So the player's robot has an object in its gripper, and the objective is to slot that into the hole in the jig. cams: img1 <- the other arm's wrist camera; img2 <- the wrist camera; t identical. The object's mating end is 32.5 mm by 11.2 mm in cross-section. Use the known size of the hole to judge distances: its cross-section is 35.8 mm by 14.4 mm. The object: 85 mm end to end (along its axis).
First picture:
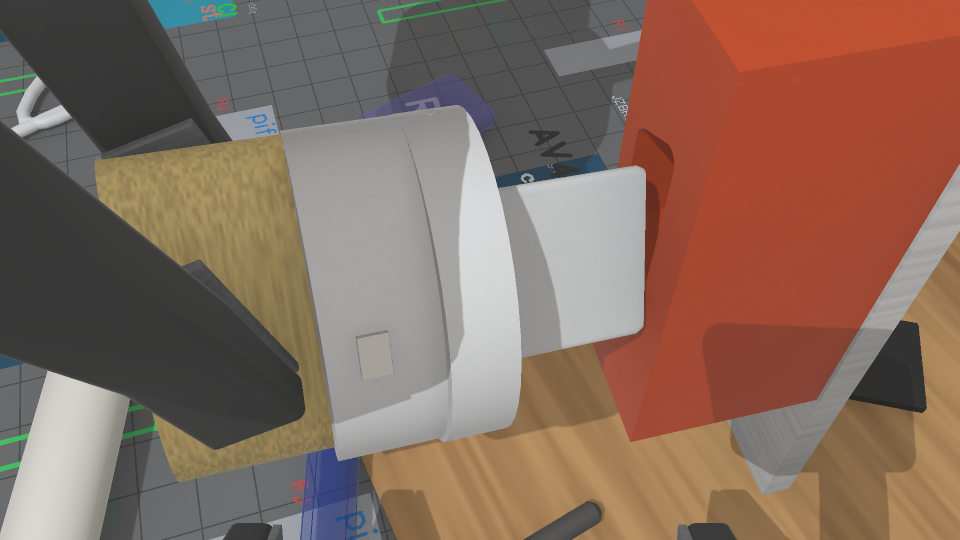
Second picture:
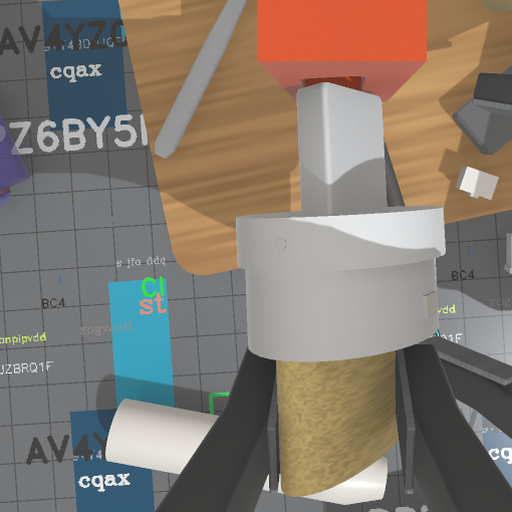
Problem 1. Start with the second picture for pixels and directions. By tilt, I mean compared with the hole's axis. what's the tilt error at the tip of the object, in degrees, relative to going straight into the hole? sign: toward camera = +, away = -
-4°
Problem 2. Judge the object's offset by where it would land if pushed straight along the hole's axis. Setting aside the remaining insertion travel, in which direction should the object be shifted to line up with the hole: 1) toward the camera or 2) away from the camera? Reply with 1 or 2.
1
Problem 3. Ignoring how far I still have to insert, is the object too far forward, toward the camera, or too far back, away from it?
It's too far back.
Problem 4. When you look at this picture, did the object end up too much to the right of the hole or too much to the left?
right
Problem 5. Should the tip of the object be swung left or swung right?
It should be swung right.
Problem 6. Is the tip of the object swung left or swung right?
It's swung left.
